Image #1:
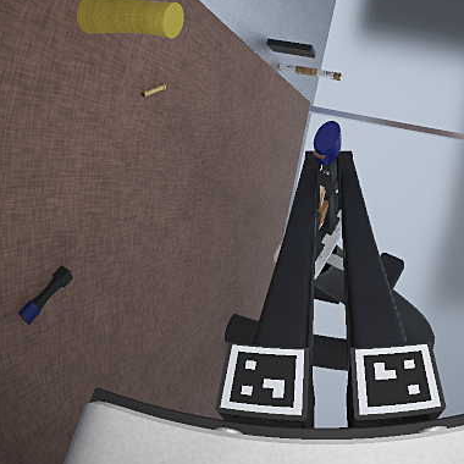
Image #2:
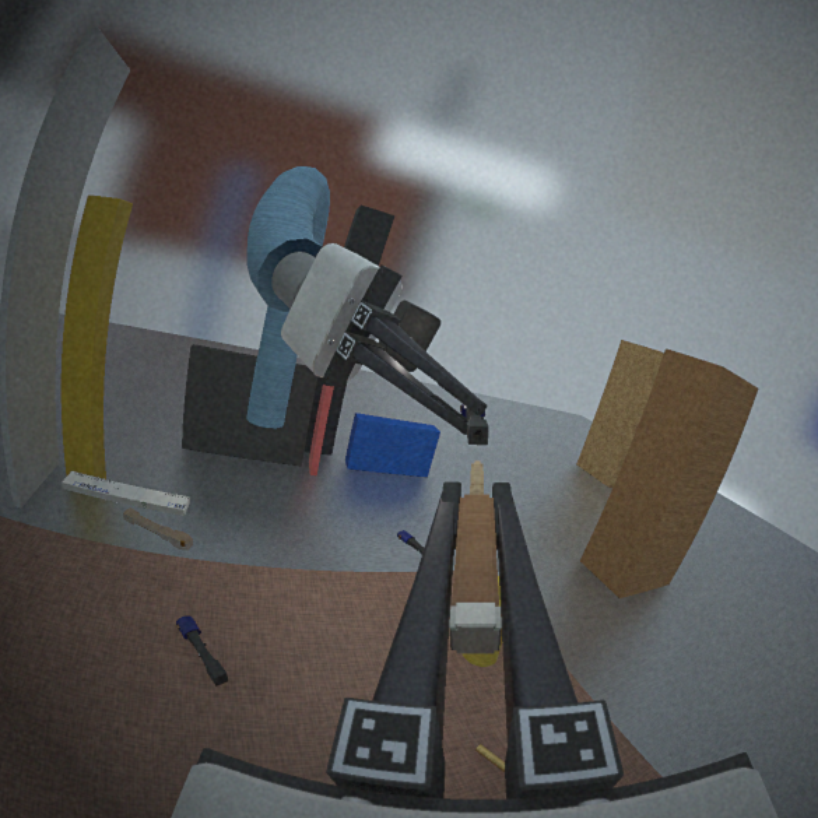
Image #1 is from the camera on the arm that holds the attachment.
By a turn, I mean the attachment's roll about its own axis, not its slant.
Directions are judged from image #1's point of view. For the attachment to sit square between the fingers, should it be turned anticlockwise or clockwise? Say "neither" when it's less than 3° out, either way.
anticlockwise
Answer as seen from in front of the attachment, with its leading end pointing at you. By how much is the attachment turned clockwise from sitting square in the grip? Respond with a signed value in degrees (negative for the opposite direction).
-27.4
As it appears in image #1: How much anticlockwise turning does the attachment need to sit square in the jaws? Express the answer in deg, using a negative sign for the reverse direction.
+27.4
